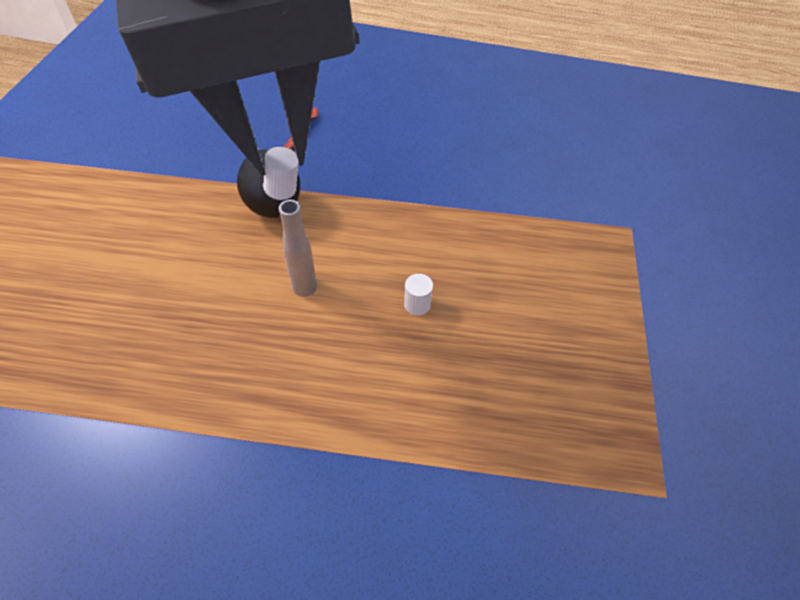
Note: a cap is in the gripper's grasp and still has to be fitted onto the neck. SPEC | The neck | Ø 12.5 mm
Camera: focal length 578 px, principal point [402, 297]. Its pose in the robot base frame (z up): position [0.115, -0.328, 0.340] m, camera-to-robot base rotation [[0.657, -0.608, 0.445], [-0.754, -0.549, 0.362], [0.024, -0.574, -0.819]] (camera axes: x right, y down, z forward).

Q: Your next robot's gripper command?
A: Swing the cap's top 10.1° to the left and 5.2° further from the camera, pivoting on its lower end. Move the cap 3.2 mm to the right and 4.5 mm nearer to the camera. Then guide it straight on.

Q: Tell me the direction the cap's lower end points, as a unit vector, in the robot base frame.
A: [-0.09, 0.17, -0.98]

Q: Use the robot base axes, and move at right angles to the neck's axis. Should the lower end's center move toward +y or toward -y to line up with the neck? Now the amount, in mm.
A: 5.5 mm -y

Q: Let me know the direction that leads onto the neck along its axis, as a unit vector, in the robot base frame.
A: [0.00, 0.00, -1.00]
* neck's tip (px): [289, 207]
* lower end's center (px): [279, 187]
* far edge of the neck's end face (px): [287, 199]
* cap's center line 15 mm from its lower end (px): [281, 169]
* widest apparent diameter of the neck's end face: 21 px
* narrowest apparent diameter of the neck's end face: 15 px
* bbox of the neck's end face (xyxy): [278, 199, 299, 214]
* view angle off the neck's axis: 44.6°
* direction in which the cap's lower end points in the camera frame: [-0.22, 0.52, 0.82]
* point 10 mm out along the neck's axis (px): [287, 195]

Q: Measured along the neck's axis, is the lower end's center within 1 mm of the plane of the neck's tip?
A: no
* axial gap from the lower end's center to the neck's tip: 12.6 mm
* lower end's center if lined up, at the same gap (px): [286, 192]
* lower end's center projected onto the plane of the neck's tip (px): [283, 202]
